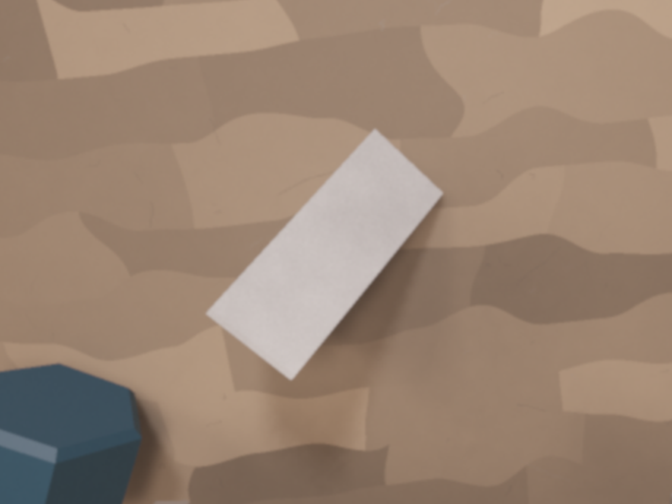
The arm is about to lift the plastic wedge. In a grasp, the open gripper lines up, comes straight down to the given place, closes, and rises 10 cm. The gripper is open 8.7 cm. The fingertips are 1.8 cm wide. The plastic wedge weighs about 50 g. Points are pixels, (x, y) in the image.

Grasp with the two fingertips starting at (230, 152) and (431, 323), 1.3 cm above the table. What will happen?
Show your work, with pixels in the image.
Way in: clear.
The fingers overlap it by 2.0 cm from their tips.
Width at the pads: 3.0 cm
Once gripped, the pads press on it head-on.
Weight: about 50 g
Center of mass: (319, 265), 0.8 cm horizontally from the middle of where it's gripped
The pads can hold that.
Answer: It's held firmly, and lifts cleanly.
